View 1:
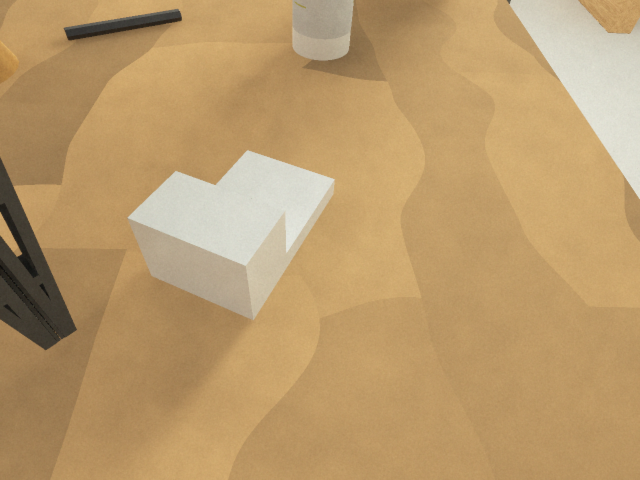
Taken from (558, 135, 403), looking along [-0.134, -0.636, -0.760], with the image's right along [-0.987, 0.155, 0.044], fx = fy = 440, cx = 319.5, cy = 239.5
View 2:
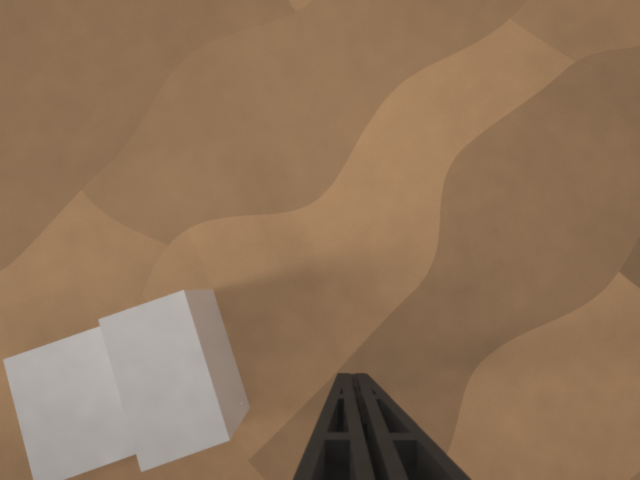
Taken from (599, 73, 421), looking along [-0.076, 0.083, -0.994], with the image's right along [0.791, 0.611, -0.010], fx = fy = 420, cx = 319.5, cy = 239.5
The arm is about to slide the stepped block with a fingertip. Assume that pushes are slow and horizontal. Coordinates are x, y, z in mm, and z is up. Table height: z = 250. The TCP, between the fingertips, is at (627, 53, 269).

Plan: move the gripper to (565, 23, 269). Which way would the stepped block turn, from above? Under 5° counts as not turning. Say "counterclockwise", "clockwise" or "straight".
counterclockwise
